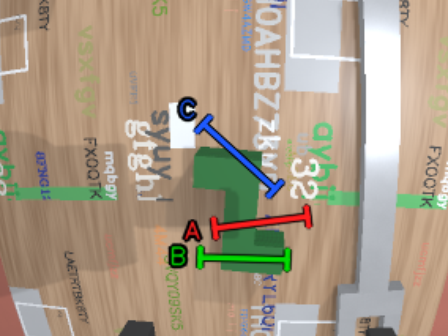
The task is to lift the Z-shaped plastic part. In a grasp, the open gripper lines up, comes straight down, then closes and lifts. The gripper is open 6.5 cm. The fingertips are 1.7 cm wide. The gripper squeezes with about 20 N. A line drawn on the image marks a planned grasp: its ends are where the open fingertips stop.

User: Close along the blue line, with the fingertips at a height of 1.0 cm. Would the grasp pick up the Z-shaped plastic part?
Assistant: No.
